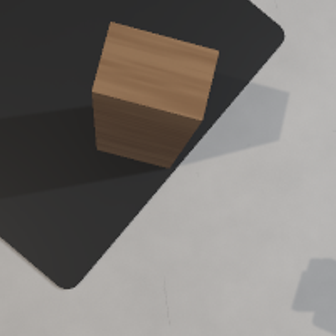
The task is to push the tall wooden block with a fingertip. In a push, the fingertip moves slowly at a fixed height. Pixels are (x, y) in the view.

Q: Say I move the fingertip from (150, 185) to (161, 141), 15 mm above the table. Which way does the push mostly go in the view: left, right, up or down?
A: up

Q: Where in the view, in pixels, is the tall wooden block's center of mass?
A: (145, 110)

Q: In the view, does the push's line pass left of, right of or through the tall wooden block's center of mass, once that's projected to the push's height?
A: Right of it

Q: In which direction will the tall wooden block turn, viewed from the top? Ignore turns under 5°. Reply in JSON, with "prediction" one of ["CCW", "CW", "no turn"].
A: {"prediction": "CCW"}
